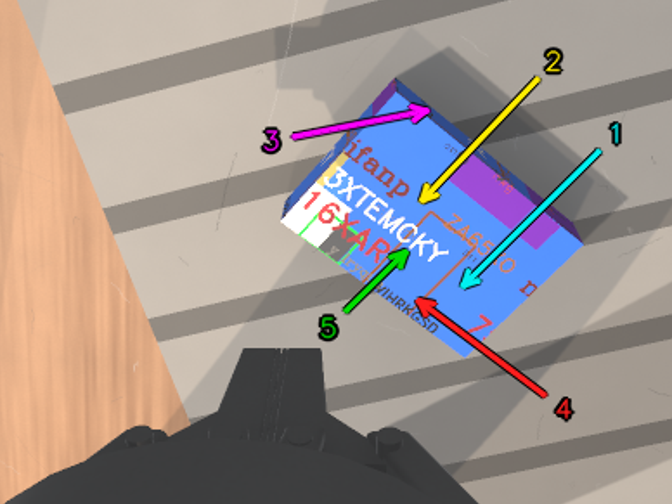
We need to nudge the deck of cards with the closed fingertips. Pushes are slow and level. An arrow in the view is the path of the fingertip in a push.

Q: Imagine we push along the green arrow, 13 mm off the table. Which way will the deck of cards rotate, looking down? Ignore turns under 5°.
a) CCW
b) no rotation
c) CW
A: b
